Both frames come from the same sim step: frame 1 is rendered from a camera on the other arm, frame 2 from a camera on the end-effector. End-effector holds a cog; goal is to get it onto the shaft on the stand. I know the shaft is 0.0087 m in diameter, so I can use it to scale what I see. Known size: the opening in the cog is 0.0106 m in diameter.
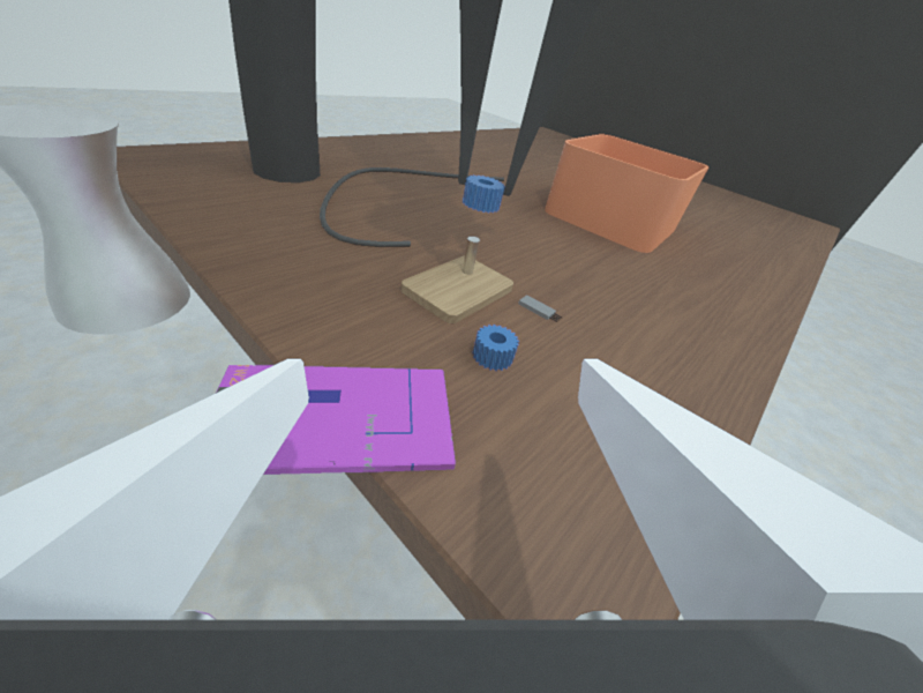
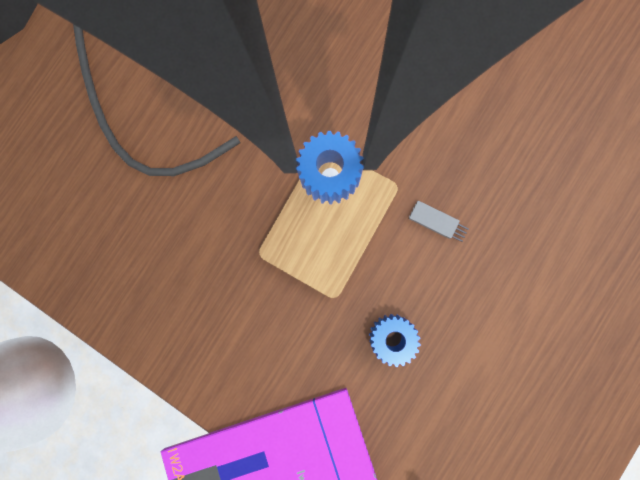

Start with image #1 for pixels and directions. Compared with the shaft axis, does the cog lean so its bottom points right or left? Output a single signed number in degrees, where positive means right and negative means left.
-2
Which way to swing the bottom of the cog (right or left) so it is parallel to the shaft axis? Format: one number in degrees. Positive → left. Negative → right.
-2
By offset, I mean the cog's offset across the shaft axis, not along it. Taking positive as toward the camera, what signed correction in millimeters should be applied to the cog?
-6.7 mm
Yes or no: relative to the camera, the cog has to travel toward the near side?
No
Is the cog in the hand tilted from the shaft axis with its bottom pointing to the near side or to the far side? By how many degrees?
1 degree to the near side
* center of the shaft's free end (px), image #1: (473, 239)
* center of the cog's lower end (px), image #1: (480, 205)
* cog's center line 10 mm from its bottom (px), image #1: (484, 190)
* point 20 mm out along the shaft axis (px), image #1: (478, 212)
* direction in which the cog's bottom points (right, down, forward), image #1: [-0.19, 0.76, 0.63]
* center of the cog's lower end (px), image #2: (330, 174)
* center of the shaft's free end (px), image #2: (330, 176)
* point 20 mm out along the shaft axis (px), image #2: (328, 164)
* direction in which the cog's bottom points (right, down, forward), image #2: [0.04, 0.11, 0.99]
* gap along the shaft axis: 27.7 mm
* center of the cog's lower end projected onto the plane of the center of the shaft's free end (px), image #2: (332, 189)
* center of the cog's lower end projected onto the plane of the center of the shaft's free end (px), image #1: (473, 243)
